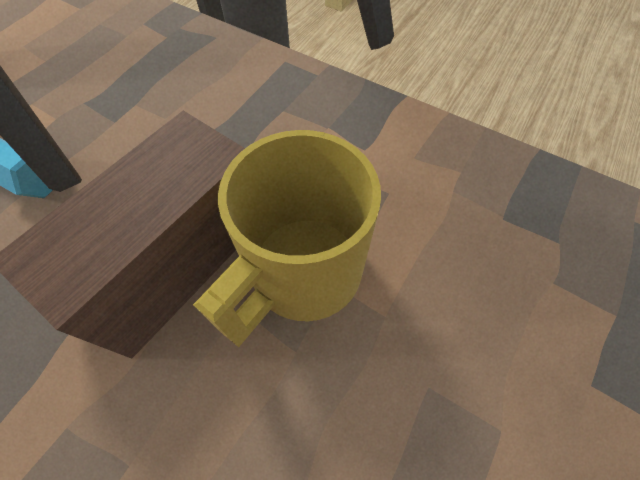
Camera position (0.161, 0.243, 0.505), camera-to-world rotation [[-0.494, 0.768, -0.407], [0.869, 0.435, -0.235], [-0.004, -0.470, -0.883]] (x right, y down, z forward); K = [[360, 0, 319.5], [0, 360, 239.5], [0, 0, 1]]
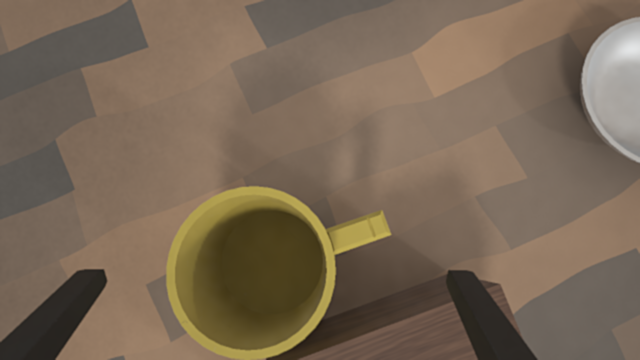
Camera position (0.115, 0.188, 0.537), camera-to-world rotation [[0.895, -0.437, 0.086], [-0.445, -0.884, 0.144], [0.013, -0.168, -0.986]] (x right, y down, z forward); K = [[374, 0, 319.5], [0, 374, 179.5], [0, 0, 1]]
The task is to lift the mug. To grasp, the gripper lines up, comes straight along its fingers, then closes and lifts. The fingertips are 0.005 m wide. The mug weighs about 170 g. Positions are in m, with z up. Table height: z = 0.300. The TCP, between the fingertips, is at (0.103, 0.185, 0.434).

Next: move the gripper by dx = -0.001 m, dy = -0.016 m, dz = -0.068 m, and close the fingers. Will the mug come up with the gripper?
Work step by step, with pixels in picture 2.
Open fingertips: (201, 296) and (408, 297)
Their height above the table: 0.066 m
Way in: a finger hits the mug at (188, 331).
Answer: No

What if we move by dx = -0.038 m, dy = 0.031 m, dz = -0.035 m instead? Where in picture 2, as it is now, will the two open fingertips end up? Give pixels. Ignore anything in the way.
(30, 235) and (281, 236)

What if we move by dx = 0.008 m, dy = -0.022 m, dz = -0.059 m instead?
(220, 302) and (439, 303)
